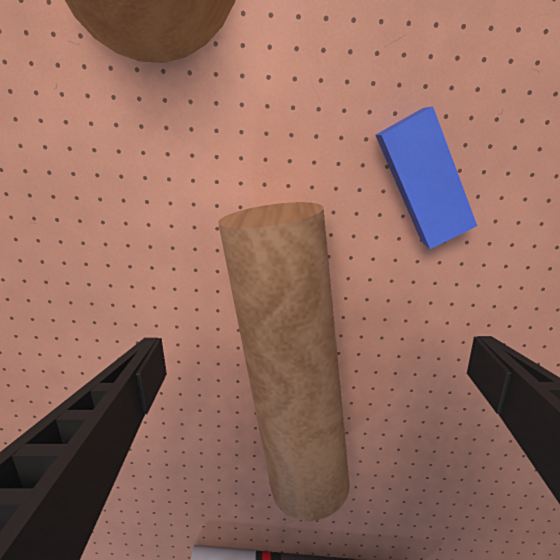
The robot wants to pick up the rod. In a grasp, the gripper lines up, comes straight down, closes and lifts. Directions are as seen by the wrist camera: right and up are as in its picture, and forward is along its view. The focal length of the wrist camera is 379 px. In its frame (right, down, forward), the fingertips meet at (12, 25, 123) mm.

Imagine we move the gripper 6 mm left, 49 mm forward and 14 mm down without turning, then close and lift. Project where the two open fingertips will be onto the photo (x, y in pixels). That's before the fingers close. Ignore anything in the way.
(184, 364) and (402, 364)

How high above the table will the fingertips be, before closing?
21 mm

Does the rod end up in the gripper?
Yes

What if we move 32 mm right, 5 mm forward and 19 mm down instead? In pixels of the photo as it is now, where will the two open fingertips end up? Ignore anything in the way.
(263, 408) and (558, 408)

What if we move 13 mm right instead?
(204, 356) and (510, 354)

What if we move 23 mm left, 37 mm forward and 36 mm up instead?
(136, 254) and (369, 252)

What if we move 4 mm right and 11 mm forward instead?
(184, 350) and (465, 348)
